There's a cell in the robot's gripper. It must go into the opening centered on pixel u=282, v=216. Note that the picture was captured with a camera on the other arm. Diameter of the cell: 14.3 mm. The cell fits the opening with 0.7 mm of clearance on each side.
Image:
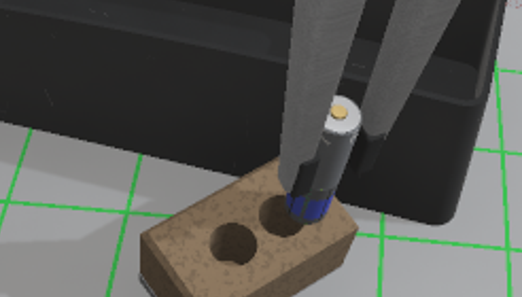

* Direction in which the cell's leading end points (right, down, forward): [-0.12, 0.46, 0.88]
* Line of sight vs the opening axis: 29 degrees
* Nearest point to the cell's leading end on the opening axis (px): [284, 209]
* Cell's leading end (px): [305, 206]
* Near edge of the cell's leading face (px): [300, 223]
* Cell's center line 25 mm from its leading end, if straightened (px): [319, 166]
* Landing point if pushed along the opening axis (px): [303, 212]
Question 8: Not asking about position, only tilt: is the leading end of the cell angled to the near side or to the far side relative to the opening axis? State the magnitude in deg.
3 degrees to the near side
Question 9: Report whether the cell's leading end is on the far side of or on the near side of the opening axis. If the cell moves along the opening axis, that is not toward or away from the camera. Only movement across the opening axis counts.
Far side
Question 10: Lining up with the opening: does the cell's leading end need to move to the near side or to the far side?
Near side
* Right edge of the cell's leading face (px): [326, 212]
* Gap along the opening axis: 5 mm
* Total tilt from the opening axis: 3 degrees
